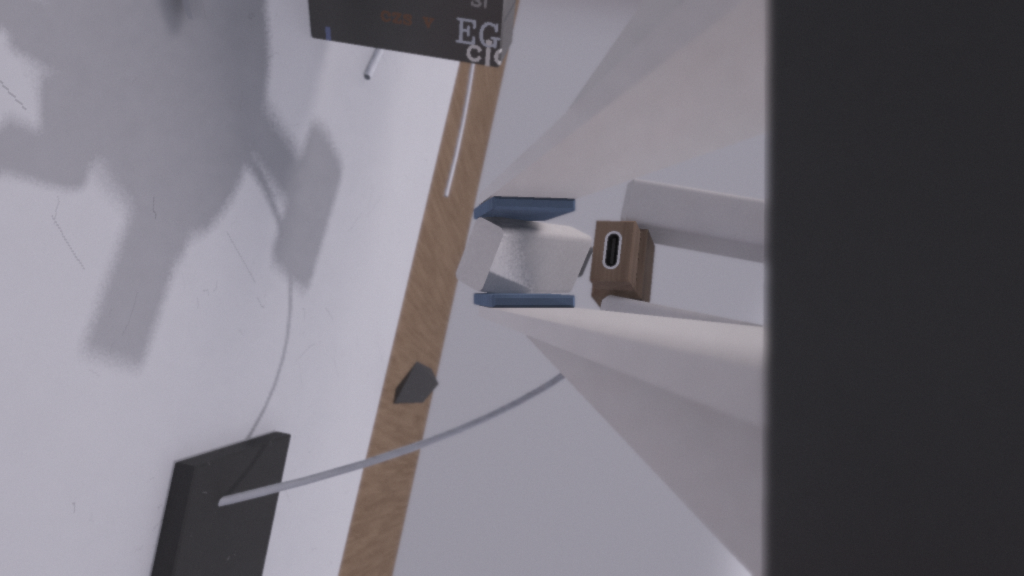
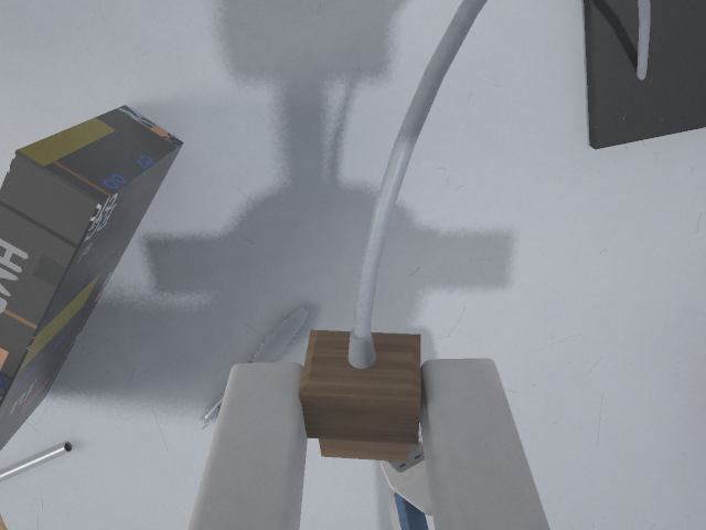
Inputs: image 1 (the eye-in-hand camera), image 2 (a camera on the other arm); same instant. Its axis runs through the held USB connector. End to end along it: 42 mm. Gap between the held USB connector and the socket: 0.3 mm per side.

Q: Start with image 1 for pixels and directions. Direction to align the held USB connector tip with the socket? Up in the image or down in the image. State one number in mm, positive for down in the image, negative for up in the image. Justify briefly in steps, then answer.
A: Leading end at (584, 260), socket at (612, 250)
Gap along the axis ≈ 11.7 mm
Pushed straight in, it lands at (594, 276)
Its miss has a component of 24.3 px down in the image
Scale that way ≈ 3.8 px/mm
Offset = 24.3 / 3.8 = 6.4 mm
Answer: -6.4

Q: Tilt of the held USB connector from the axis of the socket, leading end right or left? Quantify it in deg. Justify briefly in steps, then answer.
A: Leading end at (584, 260)
30 mm back along its center line: (513, 256)
If it were straight, that would be at (548, 210)
The difference has a component of 39.0 px left
At about 4.89 px/mm, that's 39.0 / 4.89 = 8.0 mm
Its tail end leans asin(8.0 / 30) = 15° that way, so its leading end points right
Answer: right, 15 degrees

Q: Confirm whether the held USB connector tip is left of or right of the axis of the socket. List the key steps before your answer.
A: Leading end at (584, 260), socket at (612, 250)
Gap along the axis ≈ 11.7 mm
Pushed straight in, it lands at (594, 276)
Its miss has a component of 18.4 px left
Scale that way ≈ 4.01 px/mm
Offset = 18.4 / 4.01 = 4.6 mm
Answer: left

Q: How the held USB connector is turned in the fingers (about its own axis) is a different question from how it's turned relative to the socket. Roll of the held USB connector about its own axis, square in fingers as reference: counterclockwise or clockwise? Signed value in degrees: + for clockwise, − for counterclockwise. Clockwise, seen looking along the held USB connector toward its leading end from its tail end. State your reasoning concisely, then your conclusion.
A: Across its leading end, its midline runs from (577, 276) to (590, 244)
Square in the fingers, that would run from (583, 278) to (584, 243)
So it's rolled about 25° clockwise
Answer: 25

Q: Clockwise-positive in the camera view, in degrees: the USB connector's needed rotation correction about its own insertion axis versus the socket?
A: -25°

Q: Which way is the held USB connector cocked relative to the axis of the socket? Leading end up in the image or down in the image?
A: up
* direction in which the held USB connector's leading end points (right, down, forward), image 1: [0.55, 0.00, 0.84]
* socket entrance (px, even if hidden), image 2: (366, 435)
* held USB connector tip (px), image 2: (403, 451)
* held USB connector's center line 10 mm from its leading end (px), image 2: (416, 464)
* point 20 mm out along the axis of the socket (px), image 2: (369, 484)
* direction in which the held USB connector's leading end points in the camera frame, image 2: [-0.37, -0.53, -0.76]
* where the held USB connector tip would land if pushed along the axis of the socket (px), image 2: (403, 421)
